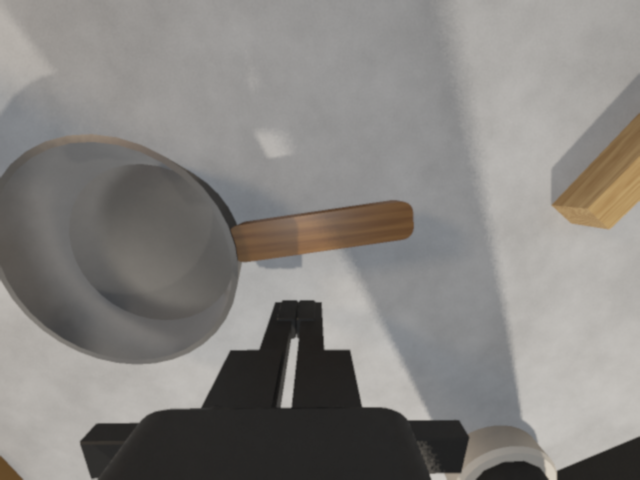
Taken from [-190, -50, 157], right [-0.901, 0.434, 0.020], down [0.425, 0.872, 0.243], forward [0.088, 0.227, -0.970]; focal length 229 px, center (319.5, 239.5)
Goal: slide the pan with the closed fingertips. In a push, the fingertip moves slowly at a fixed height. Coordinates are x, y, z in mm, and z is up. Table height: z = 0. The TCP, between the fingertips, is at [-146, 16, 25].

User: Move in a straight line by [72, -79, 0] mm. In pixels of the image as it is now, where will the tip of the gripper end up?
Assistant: [130, 249]

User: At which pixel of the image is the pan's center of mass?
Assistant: [159, 250]

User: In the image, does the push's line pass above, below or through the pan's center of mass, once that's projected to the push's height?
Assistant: Through it

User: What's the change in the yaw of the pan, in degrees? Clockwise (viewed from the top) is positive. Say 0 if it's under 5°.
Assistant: 0

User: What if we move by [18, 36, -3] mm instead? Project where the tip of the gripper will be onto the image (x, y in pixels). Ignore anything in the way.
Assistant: [299, 358]
